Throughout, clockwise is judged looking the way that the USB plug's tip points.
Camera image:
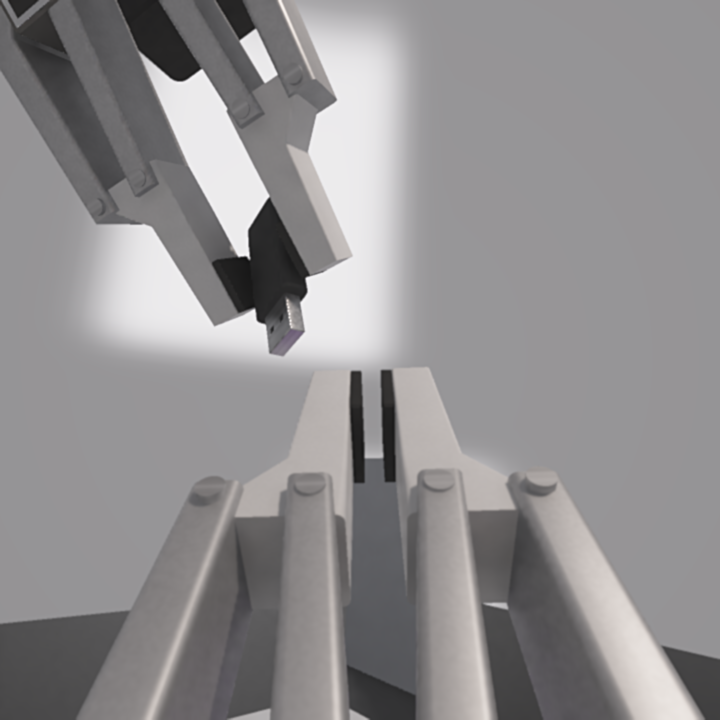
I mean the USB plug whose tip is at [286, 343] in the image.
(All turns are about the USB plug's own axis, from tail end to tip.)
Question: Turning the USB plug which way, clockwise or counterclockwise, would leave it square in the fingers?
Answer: Counterclockwise

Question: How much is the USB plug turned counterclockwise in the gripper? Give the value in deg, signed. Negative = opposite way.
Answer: -27.8
